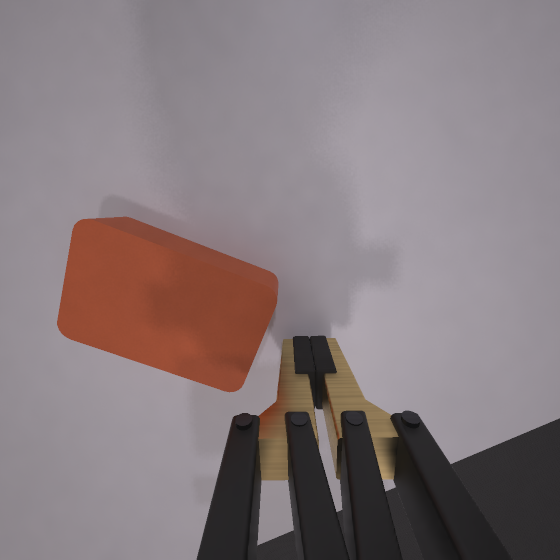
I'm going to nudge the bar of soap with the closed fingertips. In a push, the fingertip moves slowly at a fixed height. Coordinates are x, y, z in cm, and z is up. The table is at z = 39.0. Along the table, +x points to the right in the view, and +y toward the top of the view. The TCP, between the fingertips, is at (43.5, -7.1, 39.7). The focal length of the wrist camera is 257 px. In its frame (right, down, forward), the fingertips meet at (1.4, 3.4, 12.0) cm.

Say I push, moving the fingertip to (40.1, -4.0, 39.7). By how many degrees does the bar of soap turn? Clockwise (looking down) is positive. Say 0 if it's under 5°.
-21

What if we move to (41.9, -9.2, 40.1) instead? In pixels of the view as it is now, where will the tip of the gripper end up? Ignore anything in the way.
(274, 396)

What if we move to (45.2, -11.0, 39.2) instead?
(338, 413)
